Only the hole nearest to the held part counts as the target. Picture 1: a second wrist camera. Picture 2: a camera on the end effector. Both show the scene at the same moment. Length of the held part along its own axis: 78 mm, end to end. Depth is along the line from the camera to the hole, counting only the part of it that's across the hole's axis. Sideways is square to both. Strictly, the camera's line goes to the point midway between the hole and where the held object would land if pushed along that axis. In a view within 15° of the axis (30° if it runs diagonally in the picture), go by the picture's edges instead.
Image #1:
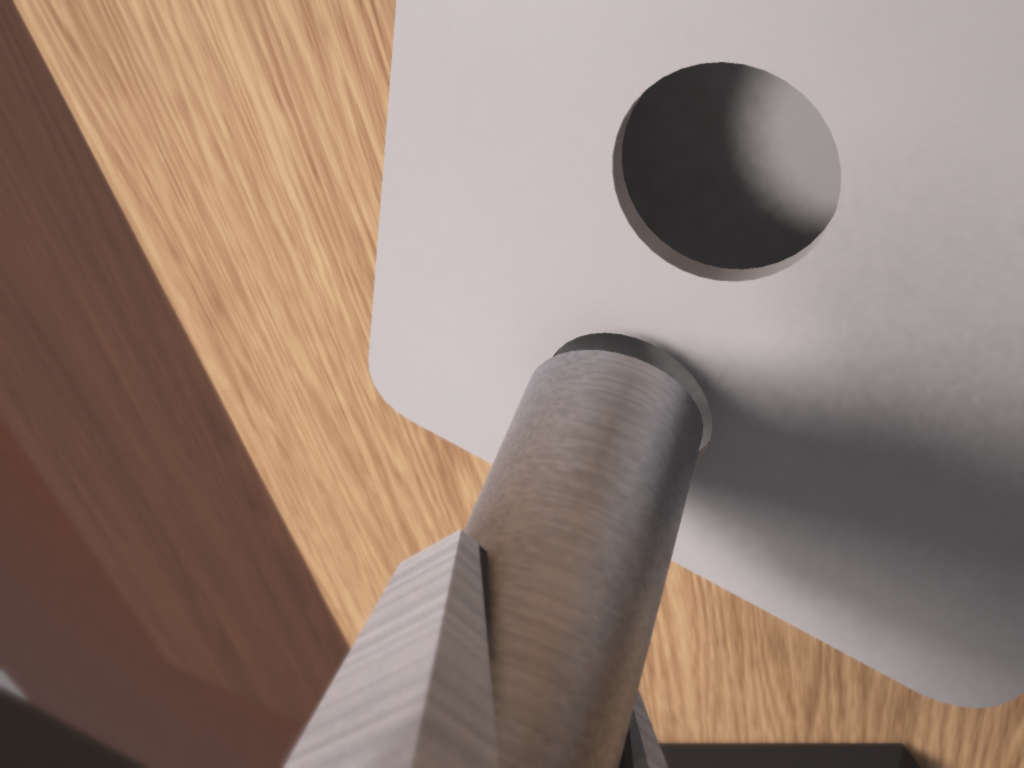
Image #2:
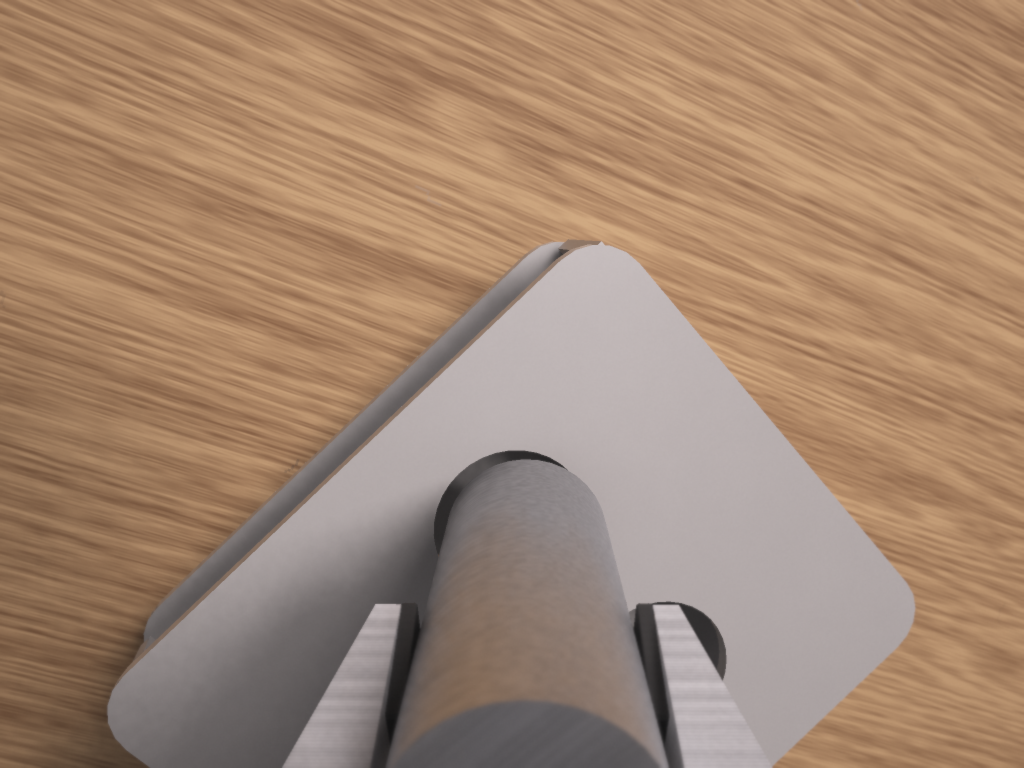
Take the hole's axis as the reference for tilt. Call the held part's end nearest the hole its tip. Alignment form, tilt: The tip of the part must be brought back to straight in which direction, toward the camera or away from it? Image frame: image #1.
The tip must be brought back 6° away from the camera.
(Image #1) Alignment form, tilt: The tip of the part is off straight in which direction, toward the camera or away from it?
The tip is off straight by 6° toward the camera.
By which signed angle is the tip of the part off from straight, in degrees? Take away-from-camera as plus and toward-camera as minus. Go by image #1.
-6°
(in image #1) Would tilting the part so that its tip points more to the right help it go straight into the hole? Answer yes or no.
yes
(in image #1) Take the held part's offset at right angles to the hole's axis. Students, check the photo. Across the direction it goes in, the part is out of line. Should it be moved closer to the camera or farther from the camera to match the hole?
Farther
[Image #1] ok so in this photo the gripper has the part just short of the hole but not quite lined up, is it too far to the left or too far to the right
too far to the left
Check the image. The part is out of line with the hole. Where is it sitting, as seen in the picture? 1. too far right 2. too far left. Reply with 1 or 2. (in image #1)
2
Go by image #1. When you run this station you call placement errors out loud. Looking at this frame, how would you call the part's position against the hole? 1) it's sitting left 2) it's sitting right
1
